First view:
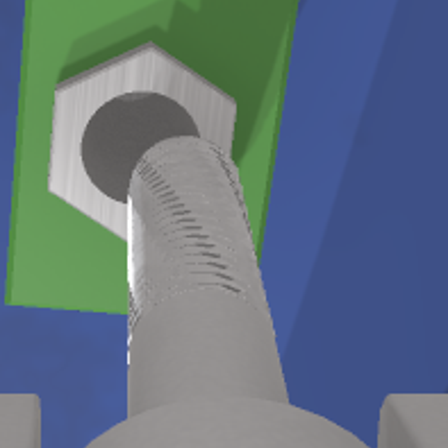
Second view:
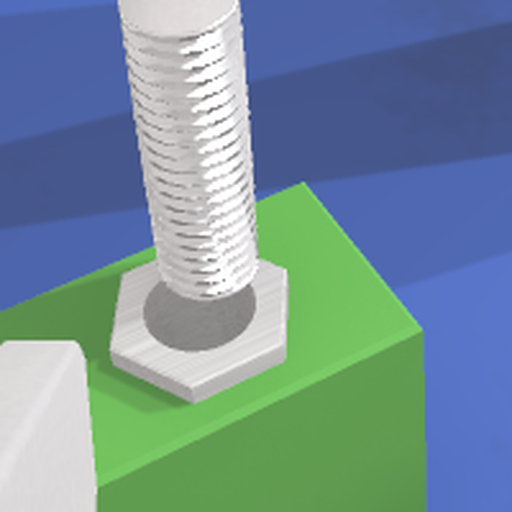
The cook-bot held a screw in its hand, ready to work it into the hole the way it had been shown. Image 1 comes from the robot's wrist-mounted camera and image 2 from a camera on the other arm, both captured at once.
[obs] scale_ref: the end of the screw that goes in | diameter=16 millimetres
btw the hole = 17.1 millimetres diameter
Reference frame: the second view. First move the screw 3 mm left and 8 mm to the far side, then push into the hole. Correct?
Not yet. That move goes the wrong way. Swing the screw's rear end 2.4 degrees left, pivoting on its tip. Move the screw 3 mm left and 8 mm to the near side. Then slide it straight in.
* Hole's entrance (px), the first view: (140, 149)
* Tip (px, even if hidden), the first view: (184, 185)
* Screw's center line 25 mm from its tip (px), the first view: (191, 255)
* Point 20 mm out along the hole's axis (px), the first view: (146, 194)
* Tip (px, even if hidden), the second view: (208, 264)
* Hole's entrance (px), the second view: (199, 306)
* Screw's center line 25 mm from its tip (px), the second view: (195, 146)
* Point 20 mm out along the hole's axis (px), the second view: (182, 213)
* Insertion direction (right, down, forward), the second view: [0.06, 0.73, 0.68]
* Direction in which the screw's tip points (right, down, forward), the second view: [0.01, 0.73, 0.69]
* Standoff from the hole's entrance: 0 mm
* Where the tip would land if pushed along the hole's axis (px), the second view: (209, 266)
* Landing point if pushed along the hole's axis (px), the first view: (183, 184)
